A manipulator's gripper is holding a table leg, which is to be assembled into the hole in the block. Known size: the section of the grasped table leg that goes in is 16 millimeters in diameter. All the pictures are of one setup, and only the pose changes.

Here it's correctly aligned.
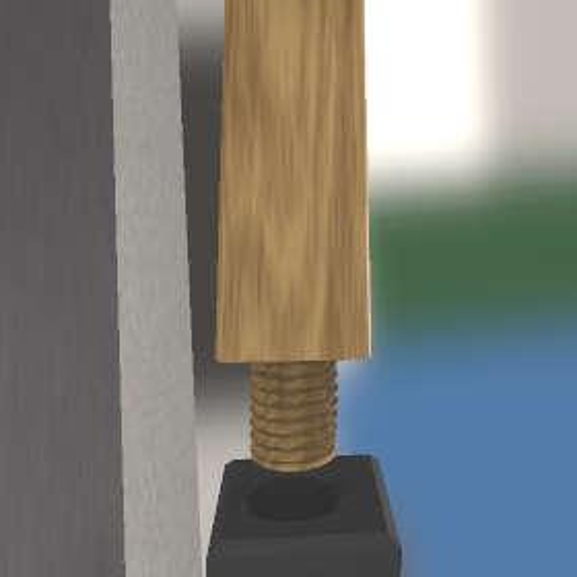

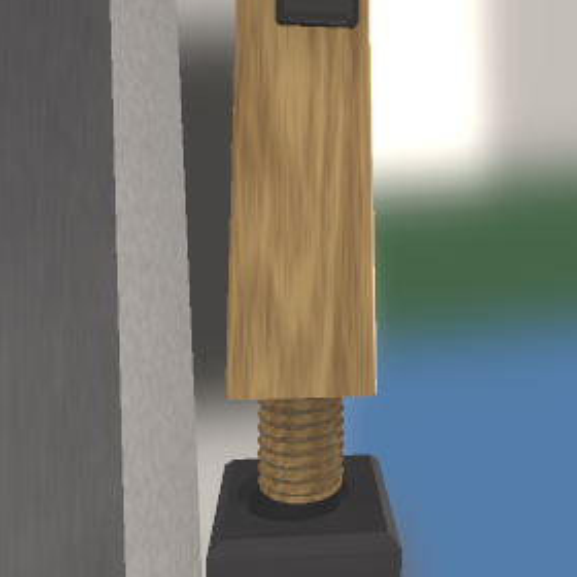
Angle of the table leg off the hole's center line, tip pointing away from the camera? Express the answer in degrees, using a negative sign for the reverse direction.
0.0
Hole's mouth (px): (293, 491)
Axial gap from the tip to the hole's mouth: 0.4 mm
